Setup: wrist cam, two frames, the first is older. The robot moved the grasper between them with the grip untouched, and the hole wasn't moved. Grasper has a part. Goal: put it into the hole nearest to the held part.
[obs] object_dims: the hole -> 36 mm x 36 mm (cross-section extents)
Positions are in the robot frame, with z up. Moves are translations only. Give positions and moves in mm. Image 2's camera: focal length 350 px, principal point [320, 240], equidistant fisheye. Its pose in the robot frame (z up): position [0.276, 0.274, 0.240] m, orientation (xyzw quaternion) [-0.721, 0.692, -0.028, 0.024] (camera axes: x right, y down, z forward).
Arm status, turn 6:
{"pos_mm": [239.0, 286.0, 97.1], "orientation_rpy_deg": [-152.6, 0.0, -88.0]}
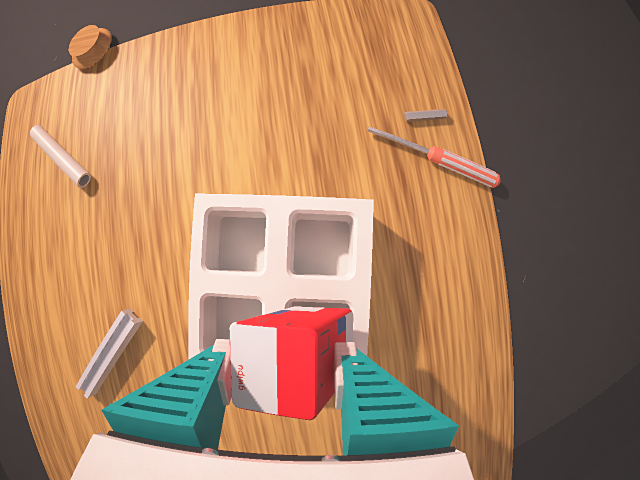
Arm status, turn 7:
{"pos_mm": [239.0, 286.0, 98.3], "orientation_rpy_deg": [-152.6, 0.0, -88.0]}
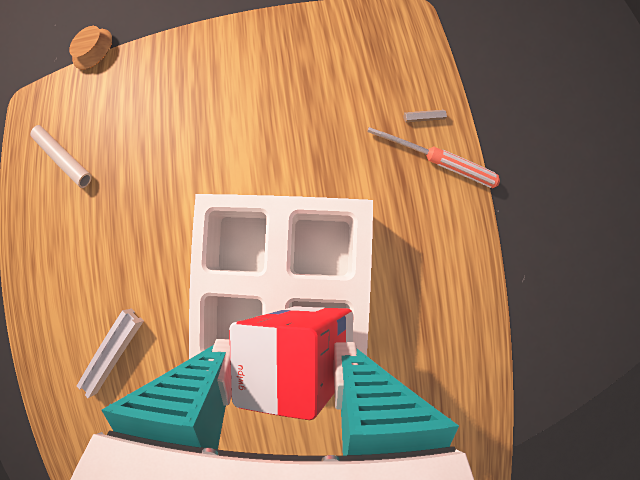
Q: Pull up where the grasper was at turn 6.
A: [239.0, 286.0, 97.1]
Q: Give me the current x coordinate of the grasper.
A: 239.0
